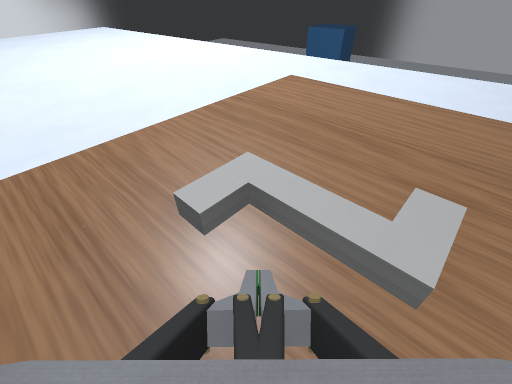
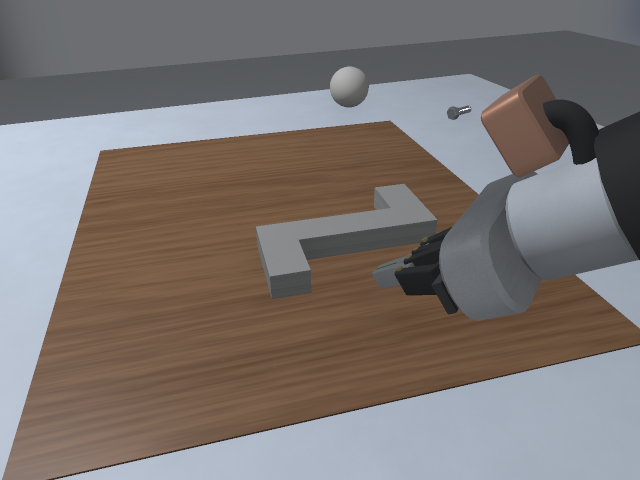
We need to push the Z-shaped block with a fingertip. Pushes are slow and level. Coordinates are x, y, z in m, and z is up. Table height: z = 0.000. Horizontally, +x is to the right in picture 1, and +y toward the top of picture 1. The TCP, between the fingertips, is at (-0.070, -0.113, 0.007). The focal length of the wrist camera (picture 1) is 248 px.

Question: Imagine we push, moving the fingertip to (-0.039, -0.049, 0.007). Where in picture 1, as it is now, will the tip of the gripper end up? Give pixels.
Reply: (301, 200)

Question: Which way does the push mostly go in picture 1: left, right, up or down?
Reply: up

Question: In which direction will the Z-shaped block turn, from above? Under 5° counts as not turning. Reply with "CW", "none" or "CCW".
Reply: CW
